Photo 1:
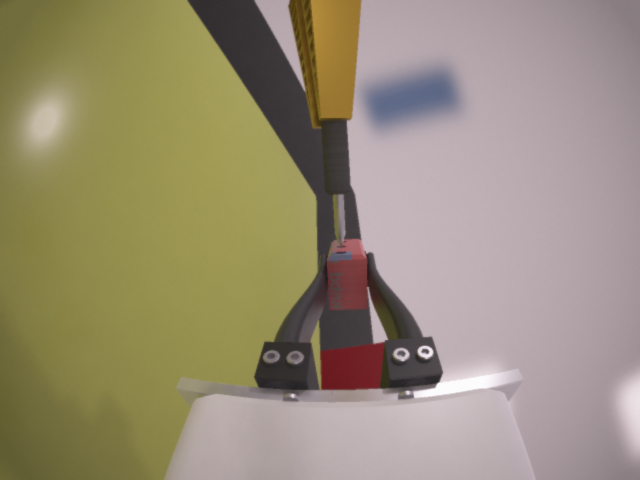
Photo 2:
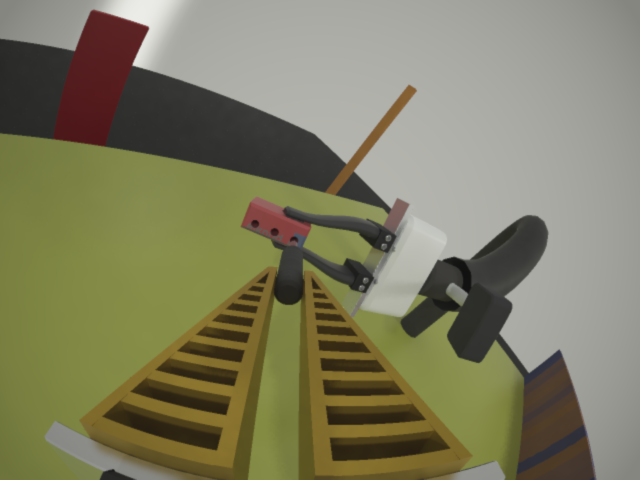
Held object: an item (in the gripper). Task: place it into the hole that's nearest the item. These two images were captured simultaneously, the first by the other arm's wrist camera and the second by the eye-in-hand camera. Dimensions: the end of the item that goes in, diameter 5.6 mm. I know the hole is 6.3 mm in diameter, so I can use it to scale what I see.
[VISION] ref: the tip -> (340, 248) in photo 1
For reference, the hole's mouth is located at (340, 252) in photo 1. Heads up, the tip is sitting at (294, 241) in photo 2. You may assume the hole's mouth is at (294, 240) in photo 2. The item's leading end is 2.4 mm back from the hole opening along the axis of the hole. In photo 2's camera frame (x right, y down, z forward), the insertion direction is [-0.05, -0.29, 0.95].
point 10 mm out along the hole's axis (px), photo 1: (340, 234)
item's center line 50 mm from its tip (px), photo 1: (335, 155)
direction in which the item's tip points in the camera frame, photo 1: [0.06, 0.98, 0.20]
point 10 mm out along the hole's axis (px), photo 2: (293, 244)
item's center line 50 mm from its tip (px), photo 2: (291, 267)
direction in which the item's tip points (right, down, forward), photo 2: [-0.05, -0.29, 0.96]
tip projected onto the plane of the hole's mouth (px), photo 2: (294, 240)
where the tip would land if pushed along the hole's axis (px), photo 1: (341, 252)

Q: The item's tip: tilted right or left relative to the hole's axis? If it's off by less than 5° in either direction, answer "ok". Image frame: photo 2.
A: ok

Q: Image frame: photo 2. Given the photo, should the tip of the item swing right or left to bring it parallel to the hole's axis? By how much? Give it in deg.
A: left, 0.1°
